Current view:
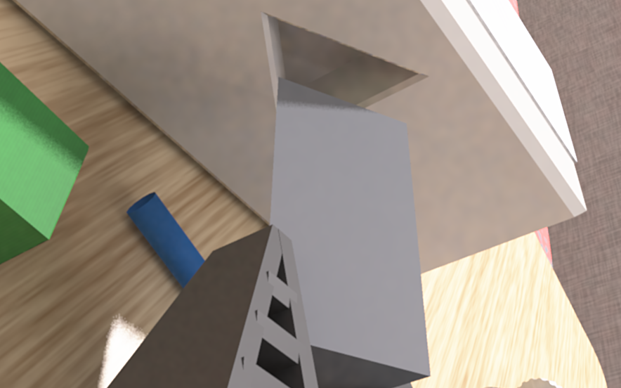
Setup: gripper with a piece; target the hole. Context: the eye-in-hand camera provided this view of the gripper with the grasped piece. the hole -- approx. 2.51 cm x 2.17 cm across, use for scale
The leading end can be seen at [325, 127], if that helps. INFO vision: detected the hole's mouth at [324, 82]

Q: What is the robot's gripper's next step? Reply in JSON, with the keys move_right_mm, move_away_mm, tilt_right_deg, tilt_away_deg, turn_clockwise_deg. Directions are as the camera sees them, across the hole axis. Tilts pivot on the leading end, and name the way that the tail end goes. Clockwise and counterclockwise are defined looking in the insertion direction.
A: {"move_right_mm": -0.3, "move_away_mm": -0.8, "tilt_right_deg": 0, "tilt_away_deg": 0, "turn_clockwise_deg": 0}
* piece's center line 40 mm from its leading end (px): [326, 371]
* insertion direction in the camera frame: [0.02, -0.74, 0.67]
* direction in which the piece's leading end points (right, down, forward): [0.02, -0.74, 0.67]
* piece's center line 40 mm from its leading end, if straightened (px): [326, 371]
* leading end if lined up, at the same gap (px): [324, 123]
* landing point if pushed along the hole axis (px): [325, 86]
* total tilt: 0.0 deg
